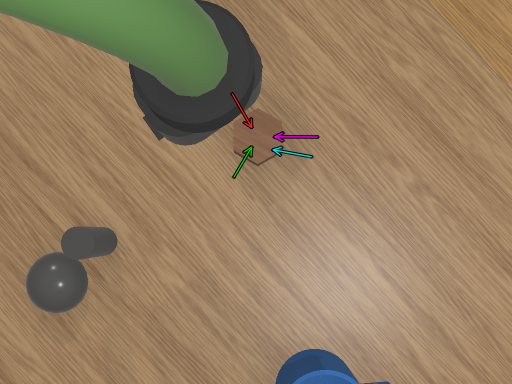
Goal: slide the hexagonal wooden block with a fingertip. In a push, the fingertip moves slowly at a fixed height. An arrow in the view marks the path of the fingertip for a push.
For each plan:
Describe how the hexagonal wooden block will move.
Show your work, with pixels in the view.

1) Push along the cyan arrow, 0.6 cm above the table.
Center of mass: [257, 137]
Path: [311, 156] to [273, 149]
Looking along the push, its line passes 0.8 cm left of the center of mass.
Pushing on the left turns it clockwise.
Answer: It slides, and turns clockwise by about 15° (seen from above).
